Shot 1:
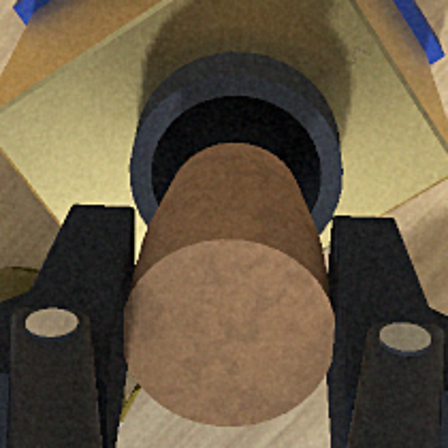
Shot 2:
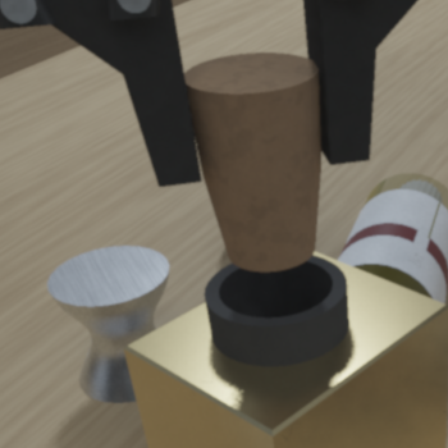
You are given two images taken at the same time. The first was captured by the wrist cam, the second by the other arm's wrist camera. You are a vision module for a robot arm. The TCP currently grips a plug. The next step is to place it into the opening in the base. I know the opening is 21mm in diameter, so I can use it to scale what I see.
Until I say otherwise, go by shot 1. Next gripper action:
It's lined up and straight, so guide it straight in.
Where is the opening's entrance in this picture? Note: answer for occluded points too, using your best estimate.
[236, 176]
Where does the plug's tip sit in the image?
[234, 204]
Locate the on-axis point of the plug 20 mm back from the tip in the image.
[231, 282]
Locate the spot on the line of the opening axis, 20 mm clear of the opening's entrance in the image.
[232, 246]
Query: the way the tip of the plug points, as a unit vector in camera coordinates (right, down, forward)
[-0.01, -0.46, 0.89]
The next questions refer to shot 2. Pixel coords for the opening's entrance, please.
[276, 286]
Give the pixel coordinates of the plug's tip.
[271, 250]
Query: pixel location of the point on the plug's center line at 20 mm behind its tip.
[259, 142]
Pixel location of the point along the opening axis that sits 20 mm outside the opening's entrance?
[264, 185]
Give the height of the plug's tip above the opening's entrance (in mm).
7
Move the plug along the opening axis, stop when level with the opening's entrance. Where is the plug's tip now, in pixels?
[275, 285]
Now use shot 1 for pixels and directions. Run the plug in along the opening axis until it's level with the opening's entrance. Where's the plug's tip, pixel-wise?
[236, 180]
